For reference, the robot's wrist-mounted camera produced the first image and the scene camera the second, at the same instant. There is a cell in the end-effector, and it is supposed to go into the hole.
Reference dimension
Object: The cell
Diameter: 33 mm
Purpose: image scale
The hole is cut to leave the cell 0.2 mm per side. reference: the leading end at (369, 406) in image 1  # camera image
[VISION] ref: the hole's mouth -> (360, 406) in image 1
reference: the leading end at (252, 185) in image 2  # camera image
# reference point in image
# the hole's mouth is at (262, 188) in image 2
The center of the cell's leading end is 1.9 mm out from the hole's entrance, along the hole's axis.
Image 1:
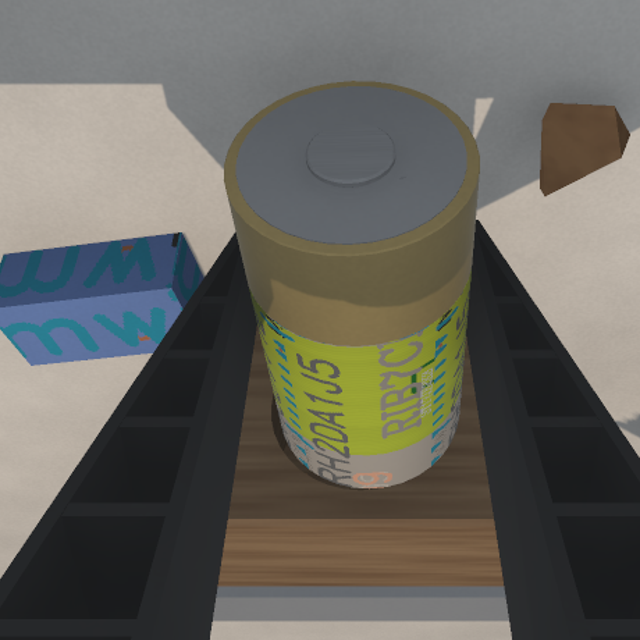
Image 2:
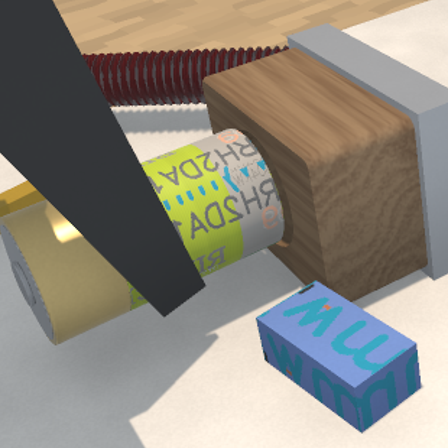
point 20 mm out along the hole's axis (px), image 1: (360, 344)
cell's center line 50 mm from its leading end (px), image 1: (355, 217)
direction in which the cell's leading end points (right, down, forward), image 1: [0.05, 0.64, 0.76]
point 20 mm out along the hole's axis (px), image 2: (193, 216)
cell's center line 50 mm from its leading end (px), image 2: (71, 263)
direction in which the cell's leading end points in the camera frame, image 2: [0.80, -0.36, 0.48]
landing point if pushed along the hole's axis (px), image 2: (259, 183)
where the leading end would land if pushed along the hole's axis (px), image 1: (369, 411)
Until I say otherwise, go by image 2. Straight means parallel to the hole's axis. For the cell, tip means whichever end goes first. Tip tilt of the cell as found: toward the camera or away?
As found, the tip is tilted 2.3° away from the camera.
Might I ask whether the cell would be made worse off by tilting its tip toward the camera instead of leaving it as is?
No
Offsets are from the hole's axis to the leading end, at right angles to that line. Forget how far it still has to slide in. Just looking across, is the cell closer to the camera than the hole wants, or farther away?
farther away
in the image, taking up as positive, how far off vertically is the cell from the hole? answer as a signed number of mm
+2 mm
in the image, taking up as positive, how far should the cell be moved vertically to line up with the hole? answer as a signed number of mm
-2 mm
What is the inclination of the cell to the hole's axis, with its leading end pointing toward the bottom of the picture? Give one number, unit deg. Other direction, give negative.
-1.4
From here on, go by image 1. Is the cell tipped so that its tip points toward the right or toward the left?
Its tip points toward the right.
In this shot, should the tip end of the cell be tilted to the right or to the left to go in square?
It should be tilted to the left.
